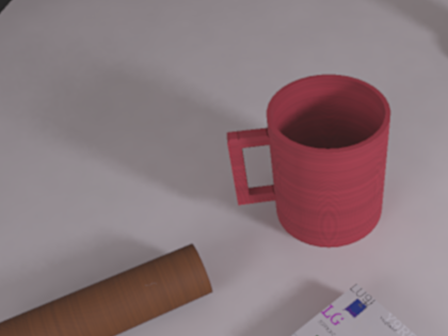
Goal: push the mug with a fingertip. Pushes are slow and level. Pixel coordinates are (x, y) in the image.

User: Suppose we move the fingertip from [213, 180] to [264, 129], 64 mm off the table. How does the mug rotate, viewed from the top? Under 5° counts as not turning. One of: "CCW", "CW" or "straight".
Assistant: CW
